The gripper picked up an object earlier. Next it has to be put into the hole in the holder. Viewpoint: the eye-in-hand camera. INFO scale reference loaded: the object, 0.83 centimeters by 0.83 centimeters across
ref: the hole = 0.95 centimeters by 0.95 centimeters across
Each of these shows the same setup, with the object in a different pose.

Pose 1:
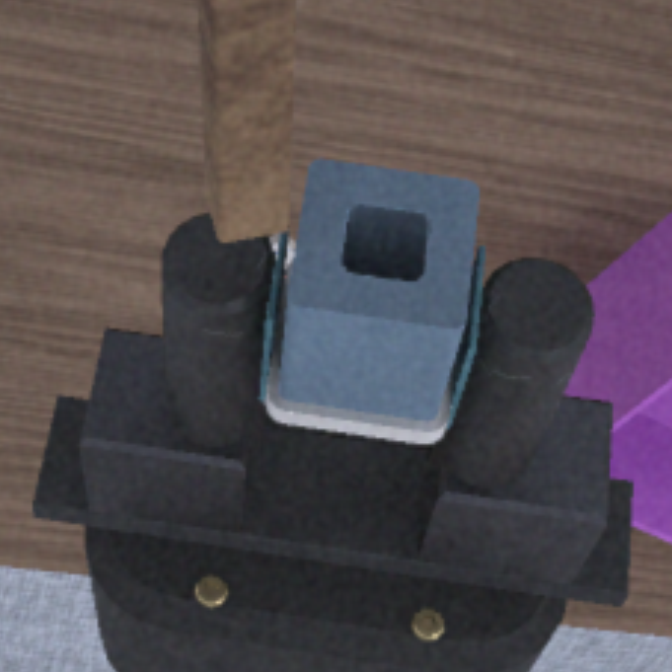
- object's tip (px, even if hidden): (247, 211)
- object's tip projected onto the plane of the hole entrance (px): (246, 227)
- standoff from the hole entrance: 3.4 mm

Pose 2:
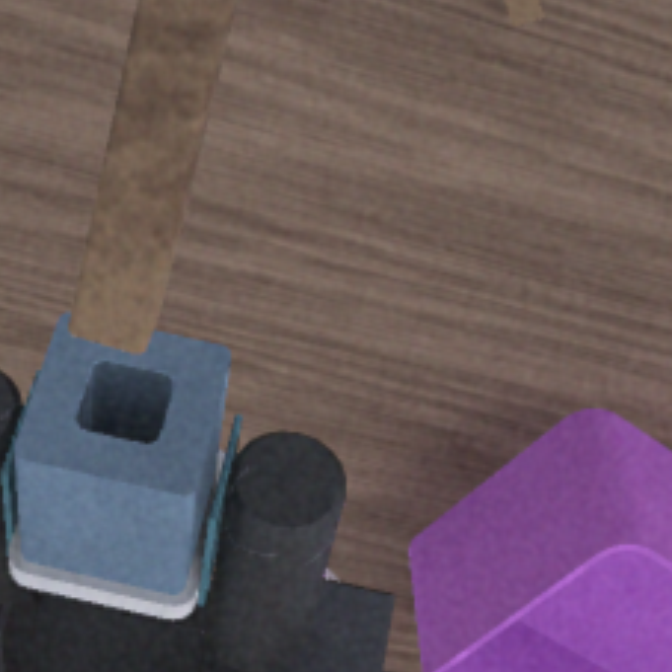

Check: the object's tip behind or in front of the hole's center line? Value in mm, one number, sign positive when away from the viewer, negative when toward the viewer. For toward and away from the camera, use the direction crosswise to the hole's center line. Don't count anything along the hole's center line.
0.4
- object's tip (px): (113, 326)
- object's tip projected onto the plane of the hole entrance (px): (111, 397)
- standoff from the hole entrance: 13.6 mm

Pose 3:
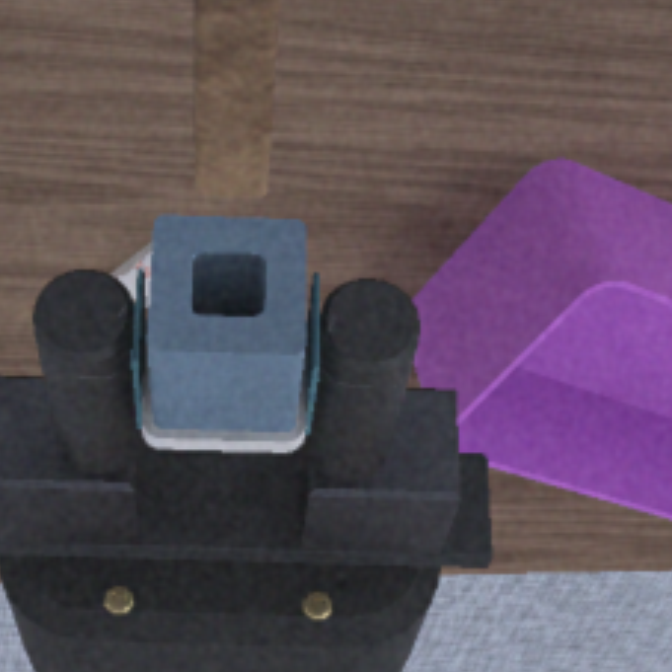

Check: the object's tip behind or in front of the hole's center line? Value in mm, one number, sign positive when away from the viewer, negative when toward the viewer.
0.0
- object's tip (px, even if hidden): (231, 168)
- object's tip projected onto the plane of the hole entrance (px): (228, 283)
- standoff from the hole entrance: 27.0 mm

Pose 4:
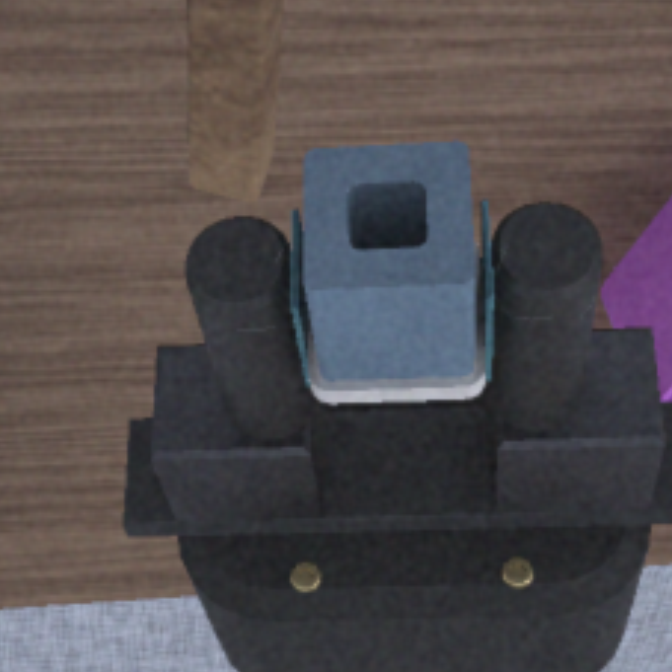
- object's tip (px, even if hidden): (231, 168)
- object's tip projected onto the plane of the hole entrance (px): (244, 224)
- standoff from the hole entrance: 12.1 mm

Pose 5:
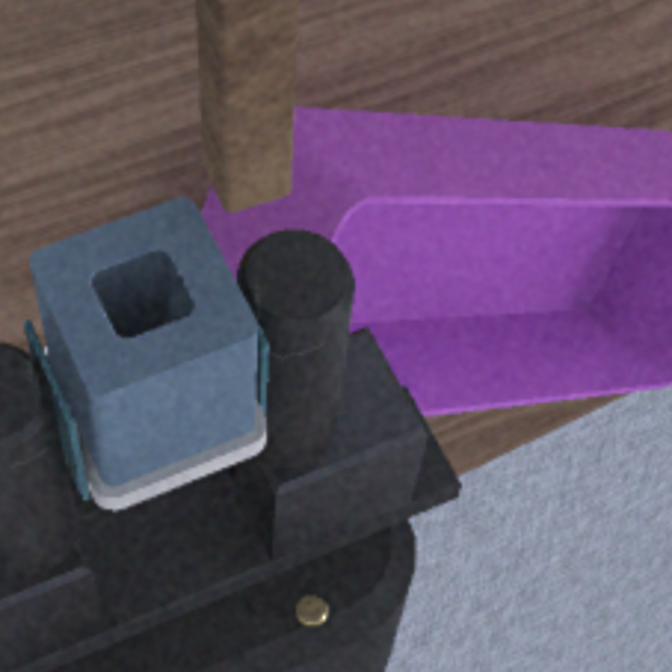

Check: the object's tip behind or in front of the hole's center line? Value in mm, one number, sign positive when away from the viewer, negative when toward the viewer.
13.6
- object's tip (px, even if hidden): (247, 178)
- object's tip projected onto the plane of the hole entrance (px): (246, 190)
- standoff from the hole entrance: 2.4 mm

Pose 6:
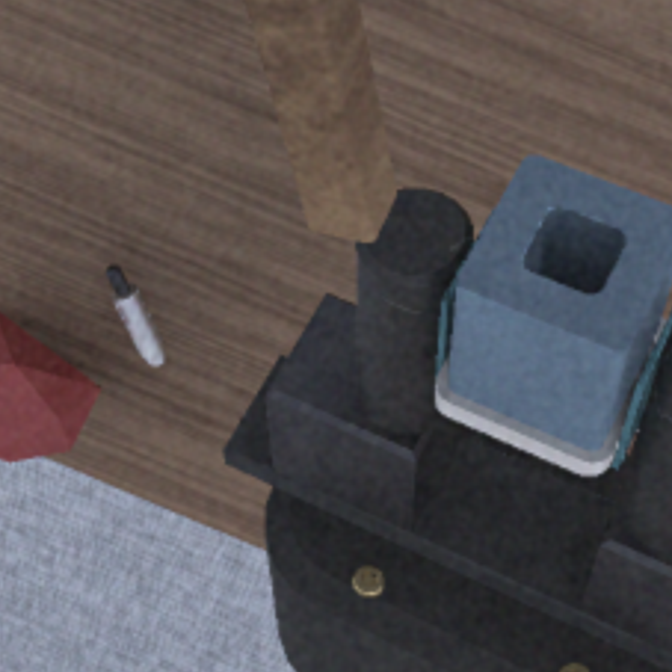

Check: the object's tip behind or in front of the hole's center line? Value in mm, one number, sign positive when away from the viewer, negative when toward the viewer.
1.6
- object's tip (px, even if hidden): (353, 211)
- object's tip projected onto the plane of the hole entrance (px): (353, 219)
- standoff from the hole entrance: 1.7 mm

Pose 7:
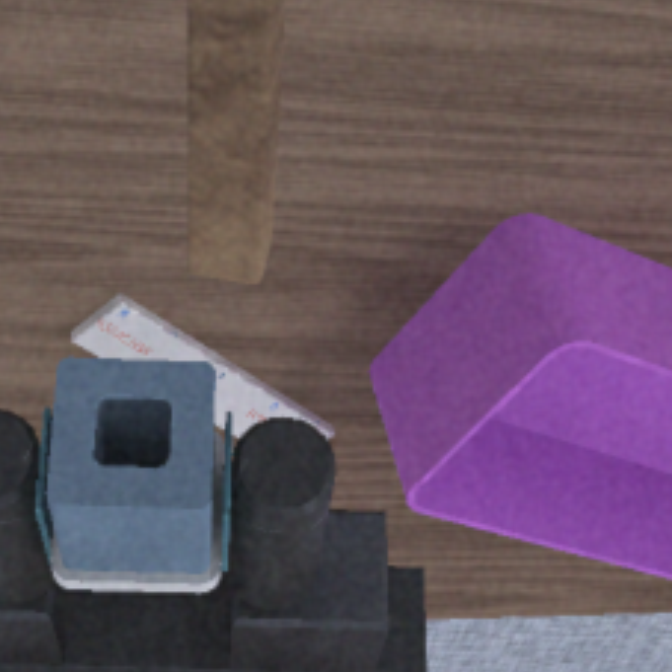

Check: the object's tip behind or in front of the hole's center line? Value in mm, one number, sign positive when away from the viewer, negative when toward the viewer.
7.2
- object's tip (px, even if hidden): (230, 256)
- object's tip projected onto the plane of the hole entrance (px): (226, 377)
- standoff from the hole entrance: 30.8 mm

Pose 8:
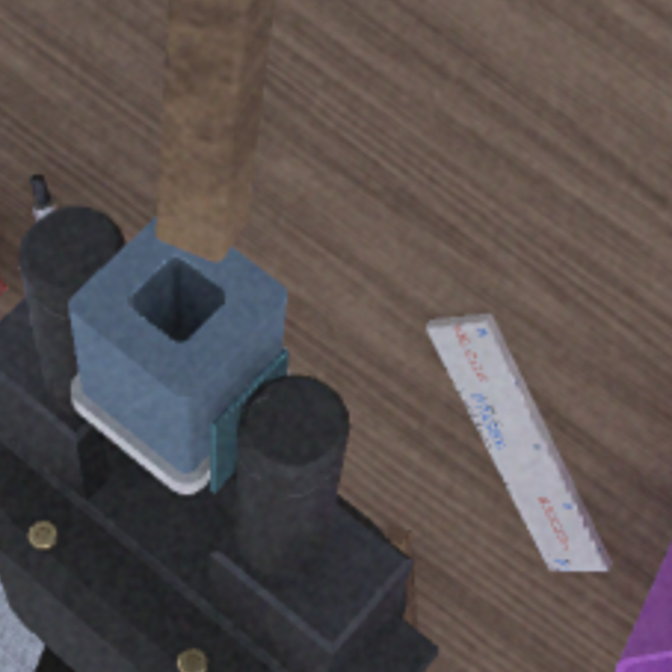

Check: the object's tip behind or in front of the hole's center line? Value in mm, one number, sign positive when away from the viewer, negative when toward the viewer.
-3.1
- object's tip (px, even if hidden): (201, 228)
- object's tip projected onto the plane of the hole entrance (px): (202, 320)
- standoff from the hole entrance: 21.9 mm
